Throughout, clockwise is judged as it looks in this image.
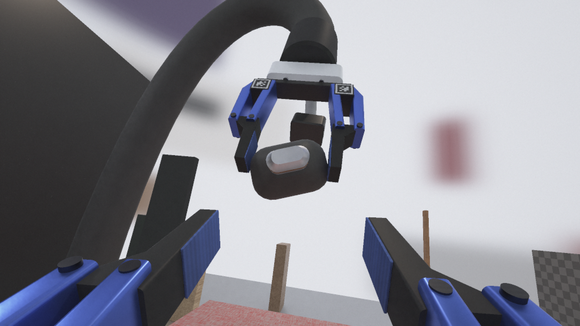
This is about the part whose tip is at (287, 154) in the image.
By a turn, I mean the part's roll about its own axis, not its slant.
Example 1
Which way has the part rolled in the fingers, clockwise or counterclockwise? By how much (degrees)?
Counterclockwise, 19 deg
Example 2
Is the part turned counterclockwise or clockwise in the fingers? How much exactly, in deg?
Counterclockwise, 19 deg
